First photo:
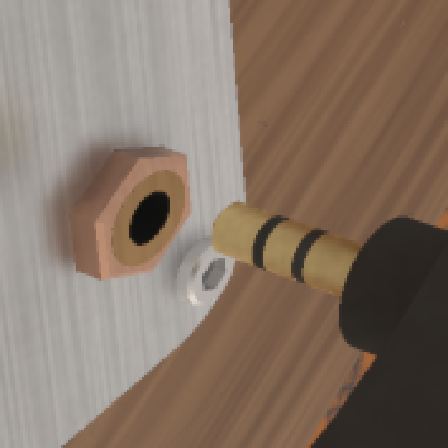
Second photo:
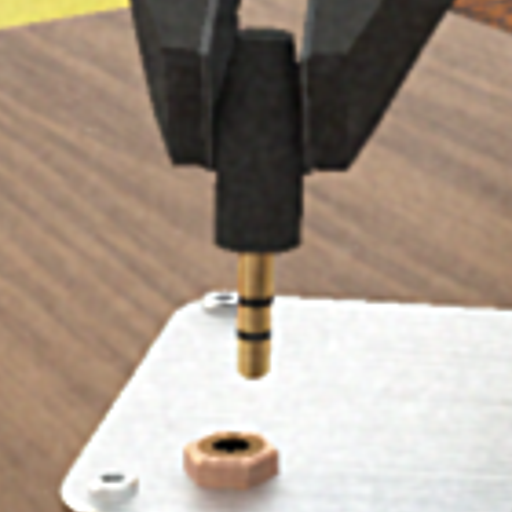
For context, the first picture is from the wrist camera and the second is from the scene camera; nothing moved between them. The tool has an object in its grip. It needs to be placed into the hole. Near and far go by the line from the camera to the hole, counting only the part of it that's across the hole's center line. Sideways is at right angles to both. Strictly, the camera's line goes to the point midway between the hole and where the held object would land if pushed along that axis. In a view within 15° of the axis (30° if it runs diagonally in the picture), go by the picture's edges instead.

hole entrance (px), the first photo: (149, 217)
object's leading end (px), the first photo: (224, 225)
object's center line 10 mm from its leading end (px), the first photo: (335, 264)
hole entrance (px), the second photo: (231, 445)
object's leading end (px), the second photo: (252, 376)
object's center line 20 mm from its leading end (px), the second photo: (259, 182)
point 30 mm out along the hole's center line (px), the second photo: (233, 156)
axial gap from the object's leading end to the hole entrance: 7.4 mm
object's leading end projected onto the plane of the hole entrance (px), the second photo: (252, 445)
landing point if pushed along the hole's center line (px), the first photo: (144, 196)
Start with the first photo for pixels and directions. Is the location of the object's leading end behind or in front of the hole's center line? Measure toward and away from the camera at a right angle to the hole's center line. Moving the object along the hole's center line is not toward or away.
in front
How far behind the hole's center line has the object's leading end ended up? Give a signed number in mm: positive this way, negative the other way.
-1.6
